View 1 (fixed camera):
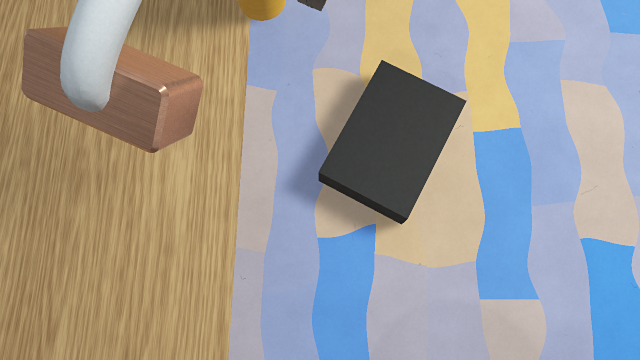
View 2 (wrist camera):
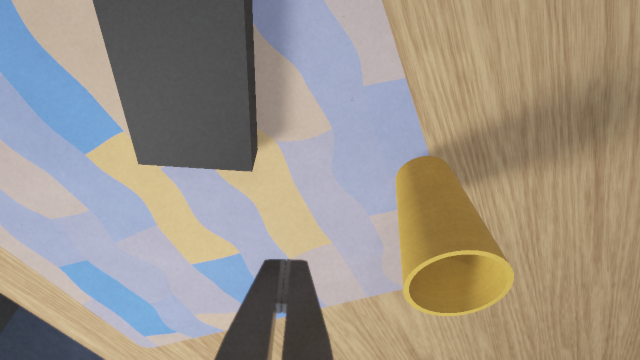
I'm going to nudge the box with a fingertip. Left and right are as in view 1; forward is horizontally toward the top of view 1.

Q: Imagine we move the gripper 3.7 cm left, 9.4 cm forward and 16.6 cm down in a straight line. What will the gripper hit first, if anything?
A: The cup
